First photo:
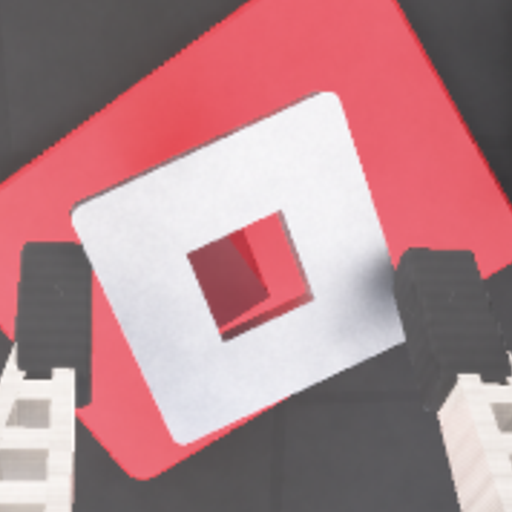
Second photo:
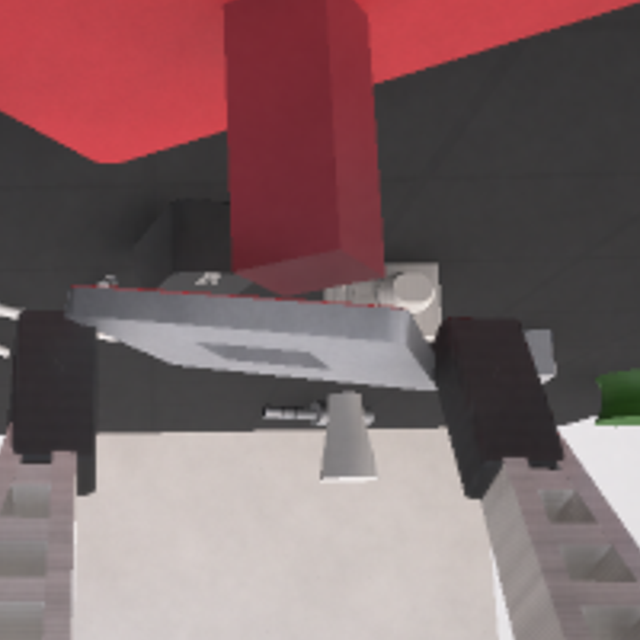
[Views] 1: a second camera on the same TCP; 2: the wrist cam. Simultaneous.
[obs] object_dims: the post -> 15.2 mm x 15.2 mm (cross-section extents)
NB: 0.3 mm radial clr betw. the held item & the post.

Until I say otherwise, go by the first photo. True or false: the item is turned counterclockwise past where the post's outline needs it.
False
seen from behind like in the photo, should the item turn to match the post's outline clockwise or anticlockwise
anticlockwise
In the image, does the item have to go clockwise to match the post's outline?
No.
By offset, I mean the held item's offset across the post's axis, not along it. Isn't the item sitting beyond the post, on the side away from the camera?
No
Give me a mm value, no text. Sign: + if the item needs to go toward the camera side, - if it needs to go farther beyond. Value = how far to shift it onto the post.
-3.6
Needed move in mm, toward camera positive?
-3.6 mm
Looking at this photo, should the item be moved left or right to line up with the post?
It should be moved left.
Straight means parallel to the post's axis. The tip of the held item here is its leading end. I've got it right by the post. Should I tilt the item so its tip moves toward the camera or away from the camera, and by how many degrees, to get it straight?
Tip toward the camera, 3°
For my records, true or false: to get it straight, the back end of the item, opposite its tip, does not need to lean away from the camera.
False
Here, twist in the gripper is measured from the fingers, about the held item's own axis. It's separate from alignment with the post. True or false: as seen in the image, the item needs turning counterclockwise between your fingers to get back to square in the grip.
False
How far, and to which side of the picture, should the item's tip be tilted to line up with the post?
11° to the right
